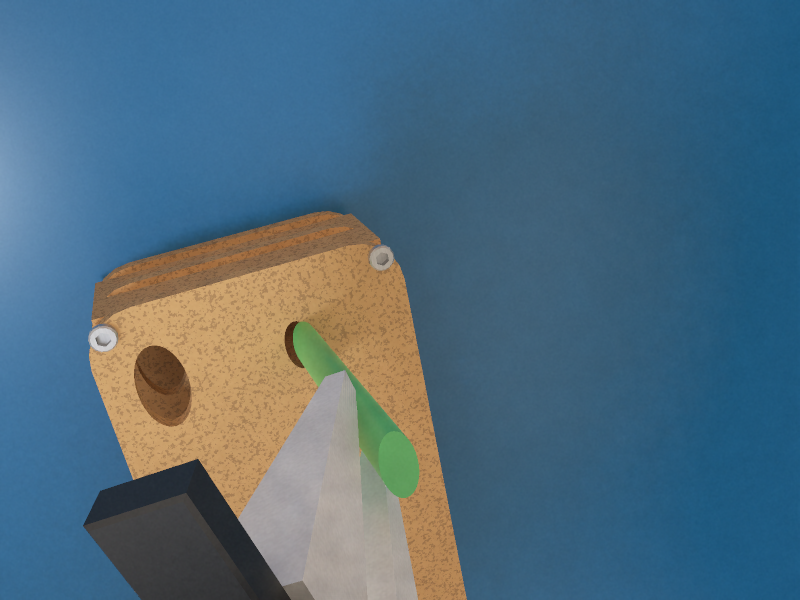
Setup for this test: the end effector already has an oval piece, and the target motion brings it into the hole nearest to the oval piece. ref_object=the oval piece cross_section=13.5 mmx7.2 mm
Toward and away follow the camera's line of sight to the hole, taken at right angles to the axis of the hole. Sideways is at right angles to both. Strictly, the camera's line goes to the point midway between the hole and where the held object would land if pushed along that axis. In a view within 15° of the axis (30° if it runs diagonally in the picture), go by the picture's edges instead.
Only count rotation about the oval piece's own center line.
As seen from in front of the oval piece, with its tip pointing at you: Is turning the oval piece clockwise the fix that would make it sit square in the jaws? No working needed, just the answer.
yes
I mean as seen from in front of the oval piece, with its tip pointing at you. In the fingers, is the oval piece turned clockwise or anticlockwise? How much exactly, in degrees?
anticlockwise, 11.2°
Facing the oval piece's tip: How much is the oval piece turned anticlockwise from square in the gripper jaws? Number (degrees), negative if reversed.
11.2
